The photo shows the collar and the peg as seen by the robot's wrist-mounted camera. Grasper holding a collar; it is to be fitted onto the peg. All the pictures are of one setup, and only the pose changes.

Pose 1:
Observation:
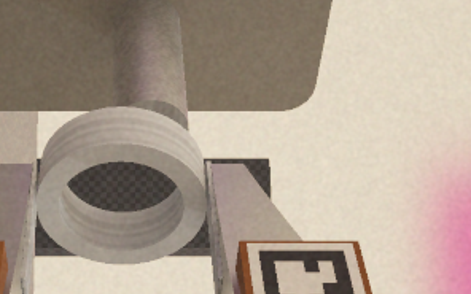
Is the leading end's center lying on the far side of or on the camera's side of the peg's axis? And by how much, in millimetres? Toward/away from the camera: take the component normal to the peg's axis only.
5.0 mm to the far side
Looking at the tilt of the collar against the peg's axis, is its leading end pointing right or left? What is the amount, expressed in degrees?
1° right
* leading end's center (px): (122, 170)

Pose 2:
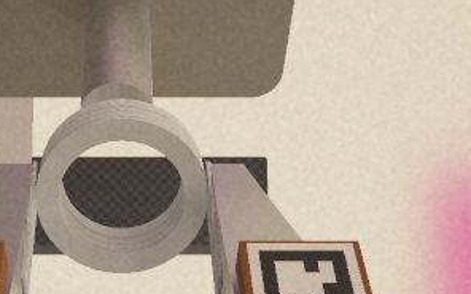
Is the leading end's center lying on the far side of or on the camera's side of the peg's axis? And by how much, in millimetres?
4.2 mm to the far side
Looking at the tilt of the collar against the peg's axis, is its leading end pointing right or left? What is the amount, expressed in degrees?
0°
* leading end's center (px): (121, 175)

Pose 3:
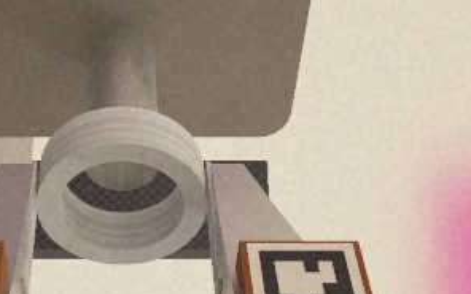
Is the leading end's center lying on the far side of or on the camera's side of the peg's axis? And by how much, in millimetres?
0.0 mm
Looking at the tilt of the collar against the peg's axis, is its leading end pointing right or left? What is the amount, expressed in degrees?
0°
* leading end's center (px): (121, 170)

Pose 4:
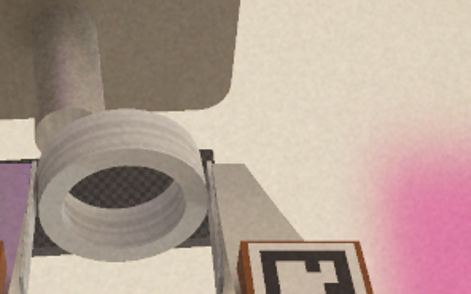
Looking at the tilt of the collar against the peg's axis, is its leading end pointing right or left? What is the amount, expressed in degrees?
0°
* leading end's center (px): (119, 169)

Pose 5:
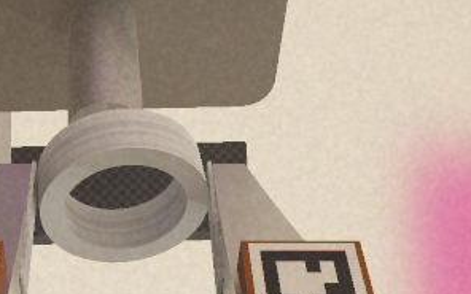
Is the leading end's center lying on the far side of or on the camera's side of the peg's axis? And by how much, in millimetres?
6.0 mm to the far side
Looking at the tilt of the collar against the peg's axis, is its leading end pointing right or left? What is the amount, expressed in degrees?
4° left
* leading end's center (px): (118, 169)
